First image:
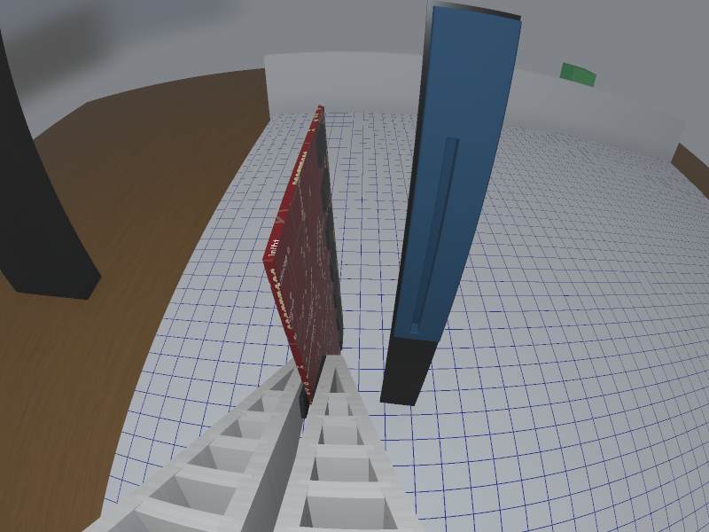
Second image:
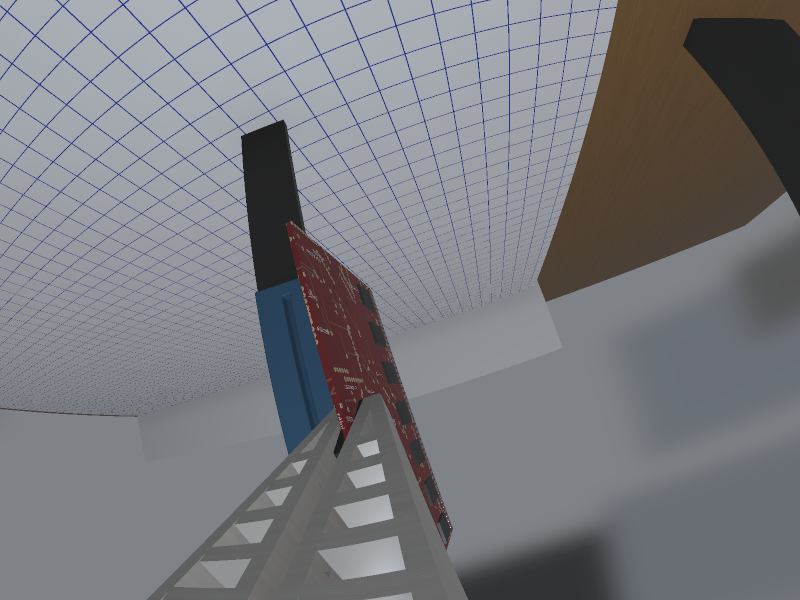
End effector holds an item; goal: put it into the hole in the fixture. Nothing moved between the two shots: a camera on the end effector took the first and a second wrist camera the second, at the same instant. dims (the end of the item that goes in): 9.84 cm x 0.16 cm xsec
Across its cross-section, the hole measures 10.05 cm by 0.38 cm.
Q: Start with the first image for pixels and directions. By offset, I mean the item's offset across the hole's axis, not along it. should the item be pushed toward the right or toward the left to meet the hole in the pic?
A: toward the right
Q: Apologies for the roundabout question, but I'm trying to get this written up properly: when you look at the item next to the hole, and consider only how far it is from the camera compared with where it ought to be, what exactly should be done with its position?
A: Move it farther from the camera
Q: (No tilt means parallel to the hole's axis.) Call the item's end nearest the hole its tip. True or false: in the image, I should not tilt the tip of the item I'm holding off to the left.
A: True
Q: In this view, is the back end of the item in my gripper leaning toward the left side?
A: No
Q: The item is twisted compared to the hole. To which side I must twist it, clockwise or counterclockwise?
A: Clockwise
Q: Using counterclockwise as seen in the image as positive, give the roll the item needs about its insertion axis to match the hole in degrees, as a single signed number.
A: -2
